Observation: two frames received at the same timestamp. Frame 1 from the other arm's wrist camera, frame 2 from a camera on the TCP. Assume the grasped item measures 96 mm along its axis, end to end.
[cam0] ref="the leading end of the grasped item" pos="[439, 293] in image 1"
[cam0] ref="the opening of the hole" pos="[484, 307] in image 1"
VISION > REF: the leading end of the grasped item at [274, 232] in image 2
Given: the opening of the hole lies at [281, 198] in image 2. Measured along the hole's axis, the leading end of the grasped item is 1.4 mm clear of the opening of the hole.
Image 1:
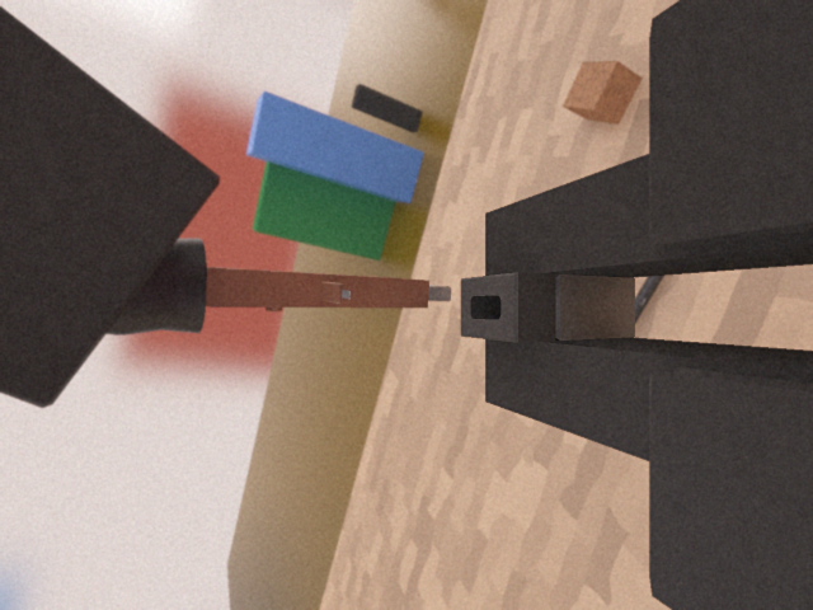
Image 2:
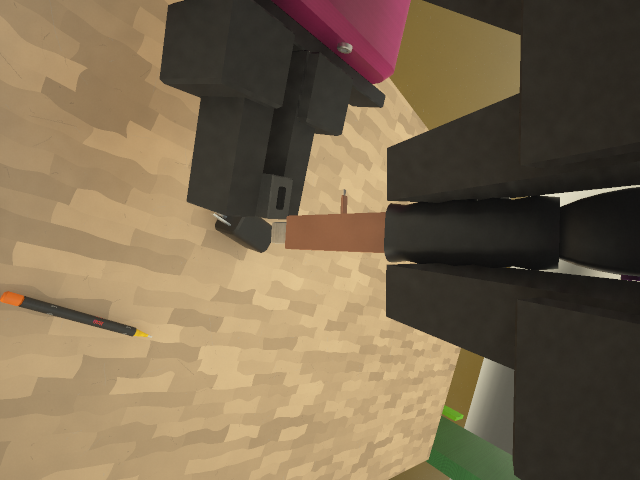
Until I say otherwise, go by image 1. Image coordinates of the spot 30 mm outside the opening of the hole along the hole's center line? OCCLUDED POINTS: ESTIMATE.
[283, 307]

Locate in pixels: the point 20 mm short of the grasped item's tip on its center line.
[336, 289]

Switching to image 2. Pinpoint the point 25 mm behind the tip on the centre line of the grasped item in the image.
[343, 233]

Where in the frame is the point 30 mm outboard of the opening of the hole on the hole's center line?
[365, 212]

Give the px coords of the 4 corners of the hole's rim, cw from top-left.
[278, 186], [286, 187], [283, 210], [275, 209]

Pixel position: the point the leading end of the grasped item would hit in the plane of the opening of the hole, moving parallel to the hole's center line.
[271, 232]

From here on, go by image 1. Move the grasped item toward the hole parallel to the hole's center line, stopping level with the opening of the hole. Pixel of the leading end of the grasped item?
[445, 293]

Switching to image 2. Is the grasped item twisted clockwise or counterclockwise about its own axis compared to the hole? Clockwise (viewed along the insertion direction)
clockwise

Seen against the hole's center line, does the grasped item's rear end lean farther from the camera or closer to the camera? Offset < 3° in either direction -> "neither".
neither

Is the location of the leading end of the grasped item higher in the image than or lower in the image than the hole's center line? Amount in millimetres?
11.0 mm lower

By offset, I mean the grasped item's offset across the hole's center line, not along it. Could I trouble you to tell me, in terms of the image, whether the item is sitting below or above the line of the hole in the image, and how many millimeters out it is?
Below, 11.0 mm

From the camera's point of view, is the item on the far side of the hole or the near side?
The near side
